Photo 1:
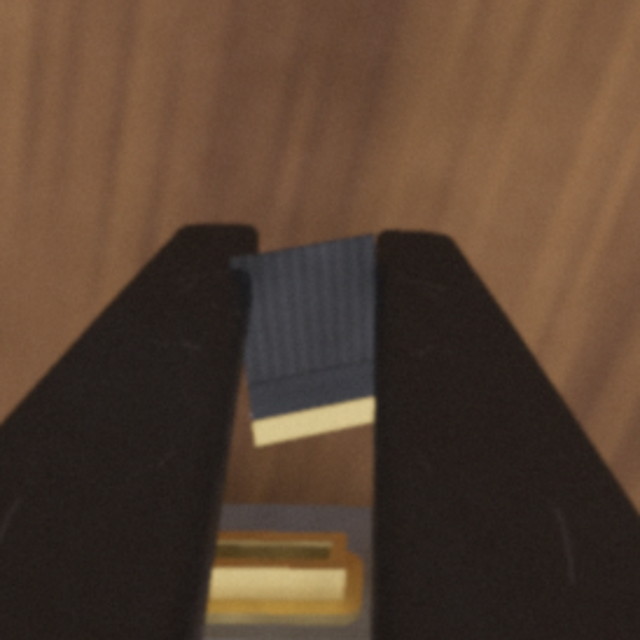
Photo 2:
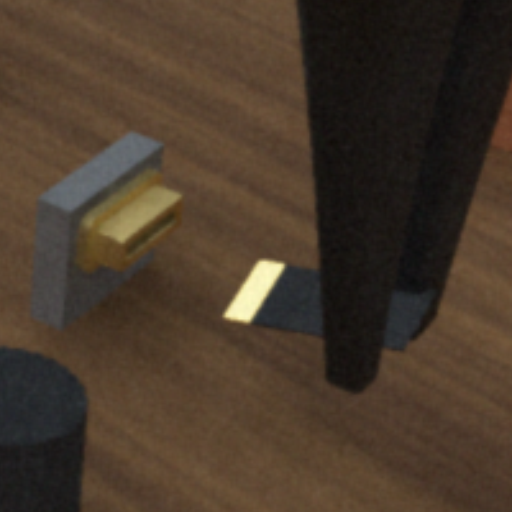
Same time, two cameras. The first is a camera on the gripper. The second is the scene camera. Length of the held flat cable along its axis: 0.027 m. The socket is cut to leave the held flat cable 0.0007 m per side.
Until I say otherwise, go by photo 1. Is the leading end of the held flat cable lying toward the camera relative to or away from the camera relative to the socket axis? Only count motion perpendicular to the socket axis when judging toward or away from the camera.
Toward
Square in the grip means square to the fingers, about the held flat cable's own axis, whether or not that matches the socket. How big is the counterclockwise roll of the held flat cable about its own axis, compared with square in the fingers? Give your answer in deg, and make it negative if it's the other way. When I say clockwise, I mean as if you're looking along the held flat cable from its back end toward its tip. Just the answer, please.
14
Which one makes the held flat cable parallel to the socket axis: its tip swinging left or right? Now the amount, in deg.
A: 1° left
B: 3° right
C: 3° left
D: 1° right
C
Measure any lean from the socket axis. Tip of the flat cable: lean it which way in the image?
Left
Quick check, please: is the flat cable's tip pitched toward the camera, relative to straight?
No
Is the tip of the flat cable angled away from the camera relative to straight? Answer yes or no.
yes
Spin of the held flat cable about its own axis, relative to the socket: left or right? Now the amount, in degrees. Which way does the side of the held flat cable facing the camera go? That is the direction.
14° right
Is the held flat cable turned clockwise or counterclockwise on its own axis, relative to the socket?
Counterclockwise
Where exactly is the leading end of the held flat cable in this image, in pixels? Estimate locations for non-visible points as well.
[317, 430]
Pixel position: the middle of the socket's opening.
[266, 550]
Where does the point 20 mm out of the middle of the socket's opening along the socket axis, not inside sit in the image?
[263, 413]
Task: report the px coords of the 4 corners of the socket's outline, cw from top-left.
[203, 542], [330, 544], [329, 557], [200, 555]
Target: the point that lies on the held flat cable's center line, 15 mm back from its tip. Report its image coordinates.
[309, 336]
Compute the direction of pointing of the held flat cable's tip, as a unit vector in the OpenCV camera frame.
[-0.04, 0.66, 0.75]
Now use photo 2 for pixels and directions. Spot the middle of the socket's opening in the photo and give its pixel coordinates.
[152, 233]
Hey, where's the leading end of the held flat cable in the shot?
[242, 290]
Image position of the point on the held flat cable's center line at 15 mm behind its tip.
[338, 306]
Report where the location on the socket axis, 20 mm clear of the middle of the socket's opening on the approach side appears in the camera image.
[269, 281]
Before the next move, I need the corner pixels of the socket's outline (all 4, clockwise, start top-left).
[128, 246], [177, 209], [176, 220], [127, 258]
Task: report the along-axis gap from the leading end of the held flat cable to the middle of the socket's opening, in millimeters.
18.6
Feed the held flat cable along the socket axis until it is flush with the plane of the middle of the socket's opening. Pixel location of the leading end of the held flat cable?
[133, 244]
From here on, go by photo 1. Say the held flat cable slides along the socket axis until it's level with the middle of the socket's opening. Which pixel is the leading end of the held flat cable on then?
[316, 555]
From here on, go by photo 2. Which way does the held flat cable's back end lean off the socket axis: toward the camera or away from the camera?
Toward
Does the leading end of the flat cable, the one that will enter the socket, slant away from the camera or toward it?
away
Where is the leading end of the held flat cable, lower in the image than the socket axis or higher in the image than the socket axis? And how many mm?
2.6 mm lower
